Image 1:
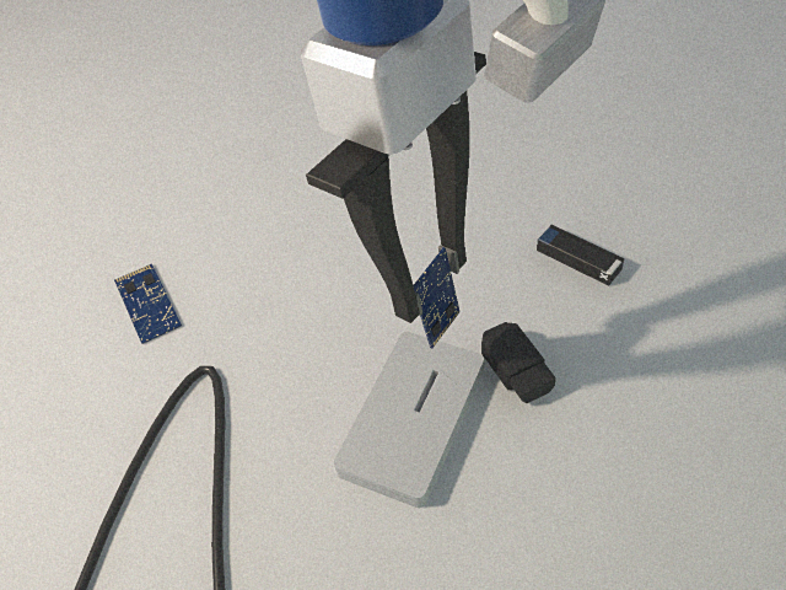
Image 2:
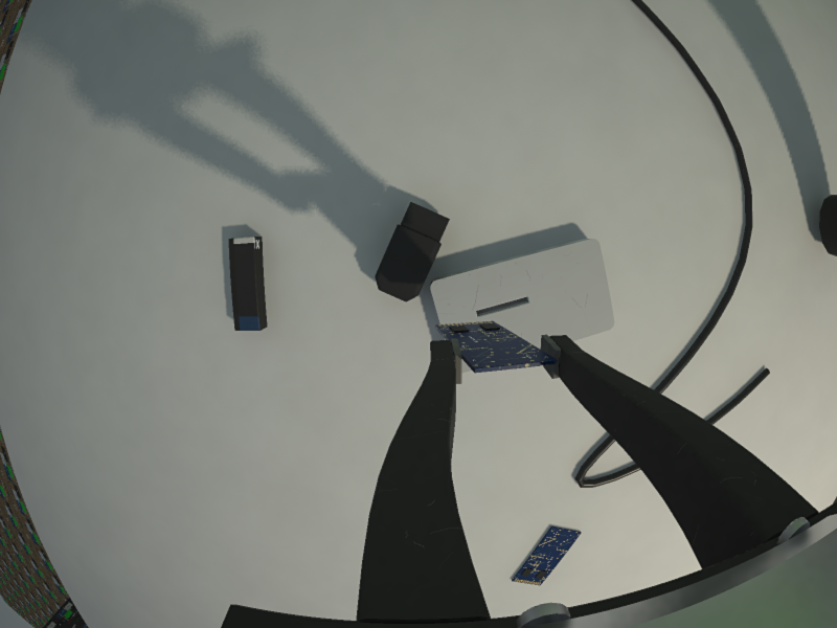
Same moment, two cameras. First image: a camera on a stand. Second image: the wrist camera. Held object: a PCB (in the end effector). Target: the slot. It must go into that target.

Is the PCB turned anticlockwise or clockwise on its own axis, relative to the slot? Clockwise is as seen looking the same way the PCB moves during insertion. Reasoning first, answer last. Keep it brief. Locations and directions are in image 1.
Across its leading end, its midline runs from [431, 348] to [459, 311]
Matched to the slot, that would run from [436, 350] to [453, 309]
So it's rolled about 14° clockwise
Answer: clockwise
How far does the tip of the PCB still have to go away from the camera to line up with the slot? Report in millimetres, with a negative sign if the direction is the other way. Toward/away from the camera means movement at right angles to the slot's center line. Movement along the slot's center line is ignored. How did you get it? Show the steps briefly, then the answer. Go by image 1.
Image 1: leading end at [445, 329], slot at [426, 390]
Image 2: leading end at [464, 324], slot at [502, 306]
Let g be the gap along the axis, d the offset away from image 1's camera, and s the offset to the right in image 1
s ≈ 13.2 mm
In image 1 it looks 34.0 mm out along the axis: 0.54 g + 0.84 d - 0.02 s = 34.0
In image 2 it looks 18.5 mm across the axis (down is positive): 0.99 d - 0.14 s = 18.5
Solving: g = 31.5 mm, d = 20.6 mm
Answer: -20.6
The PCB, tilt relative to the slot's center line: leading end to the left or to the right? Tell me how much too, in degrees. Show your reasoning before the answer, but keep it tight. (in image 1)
Leading end at [445, 329]
50 mm back along its center line: [433, 284]
If it were straight, that would be at [442, 273]
The difference has a component of 10.3 px to the left
At about 1.89 px/mm, that's 10.3 / 1.89 = 5.4 mm
Its tail end leans asin(5.4 / 50) = 6° that way, so its leading end points to the right
Answer: right, 6°
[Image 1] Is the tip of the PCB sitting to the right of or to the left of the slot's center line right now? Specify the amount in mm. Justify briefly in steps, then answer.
Leading end at [445, 329], slot at [426, 390]
Gap along the axis ≈ 31.5 mm
Pushed straight in, it lands at [446, 360]
Its miss has a component of 21.8 px to the right
Scale that way ≈ 1.65 px/mm
Offset = 21.8 / 1.65 = 13.2 mm
Answer: right, 13.2 mm
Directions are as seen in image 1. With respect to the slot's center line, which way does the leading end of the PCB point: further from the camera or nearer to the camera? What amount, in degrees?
further, 8°
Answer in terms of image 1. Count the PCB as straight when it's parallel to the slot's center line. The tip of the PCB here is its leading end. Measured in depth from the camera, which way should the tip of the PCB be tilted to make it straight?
Toward the camera
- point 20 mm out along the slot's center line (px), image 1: [425, 371]
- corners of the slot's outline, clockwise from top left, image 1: [433, 369], [438, 371], [419, 411], [414, 410]
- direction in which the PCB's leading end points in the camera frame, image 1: [0.19, 0.52, 0.84]
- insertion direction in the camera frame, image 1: [0.08, 0.64, 0.77]
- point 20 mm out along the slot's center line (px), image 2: [509, 313]
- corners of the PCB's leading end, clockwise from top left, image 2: [435, 324], [492, 320], [492, 324], [435, 328]
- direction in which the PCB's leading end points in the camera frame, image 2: [-0.14, -0.18, 0.97]
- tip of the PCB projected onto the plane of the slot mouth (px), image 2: [459, 312]
